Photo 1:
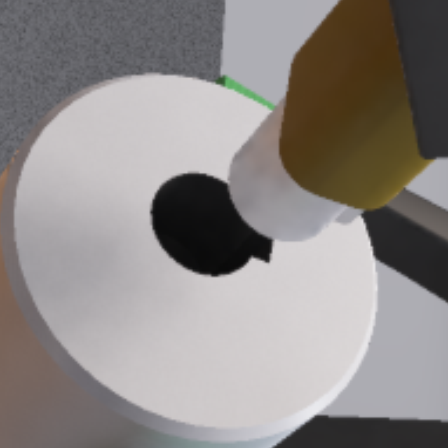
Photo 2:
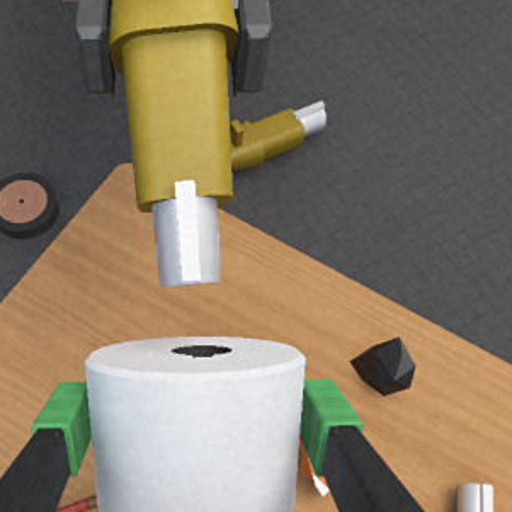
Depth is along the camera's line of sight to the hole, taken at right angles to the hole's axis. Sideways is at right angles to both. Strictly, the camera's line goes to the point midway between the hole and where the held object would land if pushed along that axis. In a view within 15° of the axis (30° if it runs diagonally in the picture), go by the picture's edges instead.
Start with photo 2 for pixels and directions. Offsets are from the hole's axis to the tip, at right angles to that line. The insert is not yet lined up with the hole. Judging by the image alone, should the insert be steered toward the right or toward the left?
Toward the right
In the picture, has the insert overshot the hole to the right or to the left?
It has overshot to the left.
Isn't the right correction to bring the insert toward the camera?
No
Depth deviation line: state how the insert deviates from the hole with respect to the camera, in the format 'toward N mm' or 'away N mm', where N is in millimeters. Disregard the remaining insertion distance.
toward 4.0 mm
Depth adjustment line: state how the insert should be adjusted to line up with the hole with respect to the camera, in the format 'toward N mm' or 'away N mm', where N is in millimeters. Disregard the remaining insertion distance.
away 4.0 mm
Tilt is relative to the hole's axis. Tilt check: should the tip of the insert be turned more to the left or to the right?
left
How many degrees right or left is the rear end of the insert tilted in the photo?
3.7° left.
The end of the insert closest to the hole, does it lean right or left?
It leans right.
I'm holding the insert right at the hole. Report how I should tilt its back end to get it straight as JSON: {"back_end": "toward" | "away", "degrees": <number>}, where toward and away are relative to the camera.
{"back_end": "toward", "degrees": 2.4}
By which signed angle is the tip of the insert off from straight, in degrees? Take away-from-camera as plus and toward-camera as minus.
-2.4°
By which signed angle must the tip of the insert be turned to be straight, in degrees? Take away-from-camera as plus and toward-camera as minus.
+2.4°
